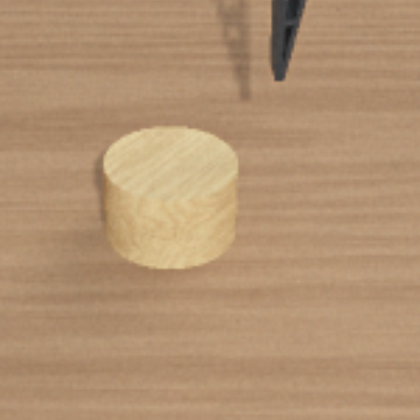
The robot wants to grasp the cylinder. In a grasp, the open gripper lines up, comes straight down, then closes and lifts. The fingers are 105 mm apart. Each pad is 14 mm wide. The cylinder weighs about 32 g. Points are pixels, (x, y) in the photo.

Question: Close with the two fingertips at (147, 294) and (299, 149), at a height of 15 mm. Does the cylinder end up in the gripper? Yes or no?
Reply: No
